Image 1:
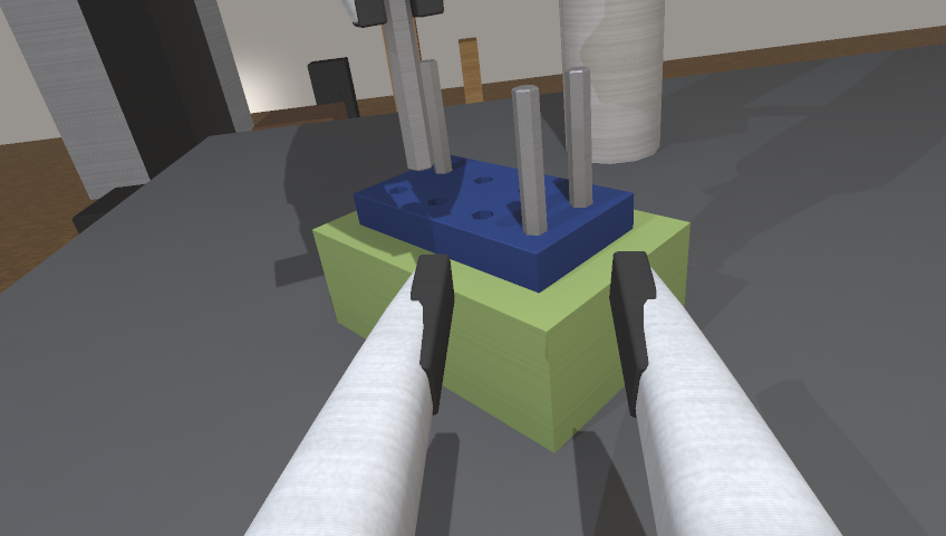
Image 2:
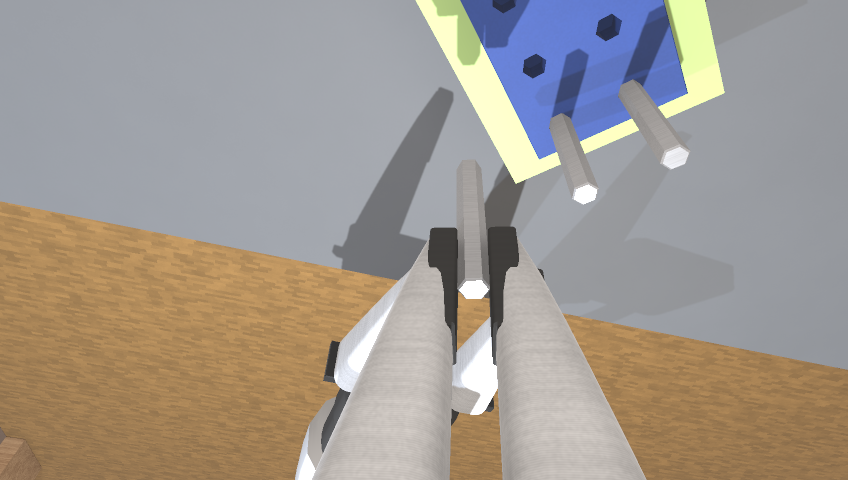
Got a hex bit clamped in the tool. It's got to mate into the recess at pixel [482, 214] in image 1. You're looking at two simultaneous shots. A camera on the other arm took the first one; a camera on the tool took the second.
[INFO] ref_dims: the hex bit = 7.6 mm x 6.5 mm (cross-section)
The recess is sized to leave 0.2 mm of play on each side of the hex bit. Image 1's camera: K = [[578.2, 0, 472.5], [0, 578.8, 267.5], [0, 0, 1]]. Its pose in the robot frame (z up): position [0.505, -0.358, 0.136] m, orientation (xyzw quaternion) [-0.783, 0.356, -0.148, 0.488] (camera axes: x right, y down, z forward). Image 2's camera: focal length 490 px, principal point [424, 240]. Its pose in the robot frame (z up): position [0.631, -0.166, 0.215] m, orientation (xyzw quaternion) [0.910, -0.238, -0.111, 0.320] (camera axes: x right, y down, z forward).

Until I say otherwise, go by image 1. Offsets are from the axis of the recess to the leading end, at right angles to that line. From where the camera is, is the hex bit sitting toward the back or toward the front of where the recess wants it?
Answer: front
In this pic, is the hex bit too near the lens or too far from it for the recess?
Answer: Too near
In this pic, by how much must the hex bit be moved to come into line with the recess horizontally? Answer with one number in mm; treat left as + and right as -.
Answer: -16.0 mm
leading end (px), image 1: [421, 166]
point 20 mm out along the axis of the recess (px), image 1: [475, 157]
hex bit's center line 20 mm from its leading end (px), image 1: [409, 92]
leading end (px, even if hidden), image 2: [468, 168]
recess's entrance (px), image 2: [534, 66]
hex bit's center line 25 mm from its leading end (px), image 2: [470, 217]
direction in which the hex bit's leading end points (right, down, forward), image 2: [0.05, -0.63, 0.77]
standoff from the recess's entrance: 27.4 mm
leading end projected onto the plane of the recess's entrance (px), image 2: [467, 127]
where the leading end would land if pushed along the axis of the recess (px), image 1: [436, 255]
